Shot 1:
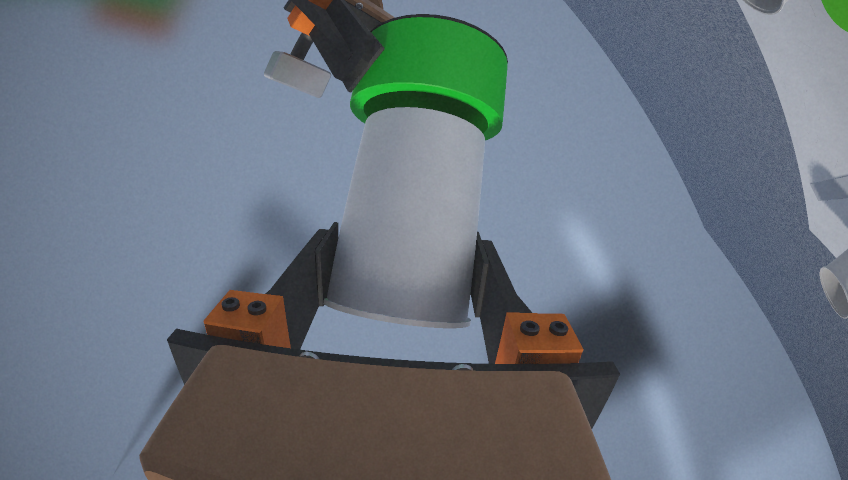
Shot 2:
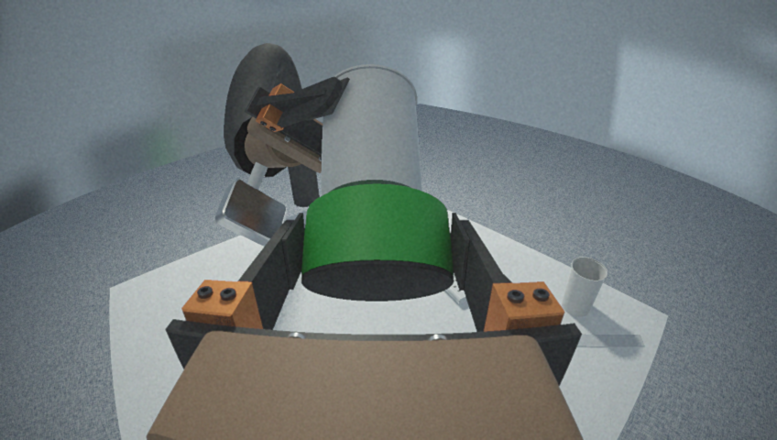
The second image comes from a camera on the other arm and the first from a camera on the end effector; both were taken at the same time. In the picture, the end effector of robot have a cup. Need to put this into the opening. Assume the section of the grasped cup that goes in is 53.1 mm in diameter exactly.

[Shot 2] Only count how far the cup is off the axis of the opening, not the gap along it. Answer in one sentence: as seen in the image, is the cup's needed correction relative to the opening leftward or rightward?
Its needed correction is rightward.
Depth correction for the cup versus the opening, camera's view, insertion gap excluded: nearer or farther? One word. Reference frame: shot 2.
nearer
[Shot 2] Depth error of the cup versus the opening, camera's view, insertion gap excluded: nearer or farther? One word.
farther
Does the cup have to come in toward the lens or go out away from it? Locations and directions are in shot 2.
in
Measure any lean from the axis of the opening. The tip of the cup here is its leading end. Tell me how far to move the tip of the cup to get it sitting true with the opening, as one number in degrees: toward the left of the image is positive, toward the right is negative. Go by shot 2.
1.8°
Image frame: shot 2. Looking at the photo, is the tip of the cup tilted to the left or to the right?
To the right.
